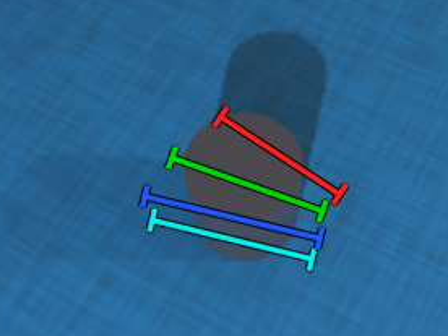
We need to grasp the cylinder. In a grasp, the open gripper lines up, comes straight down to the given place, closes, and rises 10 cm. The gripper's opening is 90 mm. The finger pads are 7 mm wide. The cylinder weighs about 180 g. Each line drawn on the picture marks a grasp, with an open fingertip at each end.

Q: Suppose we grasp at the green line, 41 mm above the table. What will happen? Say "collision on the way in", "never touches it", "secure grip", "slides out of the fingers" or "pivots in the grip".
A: secure grip
